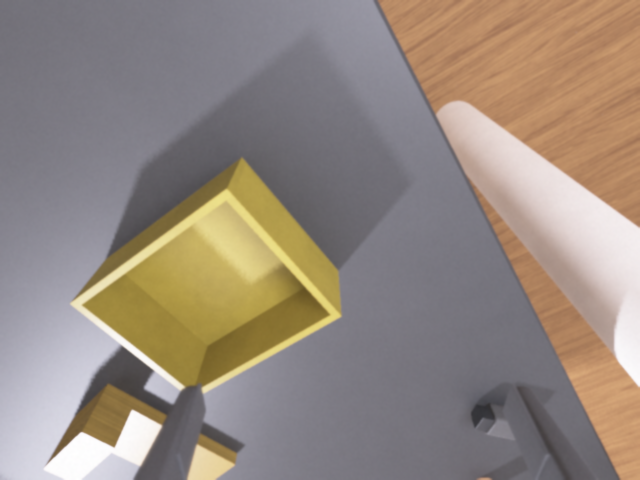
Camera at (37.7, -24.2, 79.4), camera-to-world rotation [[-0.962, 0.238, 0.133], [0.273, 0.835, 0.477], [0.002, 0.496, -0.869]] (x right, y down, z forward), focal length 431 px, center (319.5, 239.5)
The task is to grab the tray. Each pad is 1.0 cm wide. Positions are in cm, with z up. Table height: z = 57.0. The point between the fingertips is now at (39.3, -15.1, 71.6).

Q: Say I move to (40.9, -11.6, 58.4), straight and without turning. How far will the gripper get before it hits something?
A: All the way

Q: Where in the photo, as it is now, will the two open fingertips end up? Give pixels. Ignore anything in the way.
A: (254, 255) and (393, 255)

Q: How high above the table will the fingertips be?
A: 1.4 cm
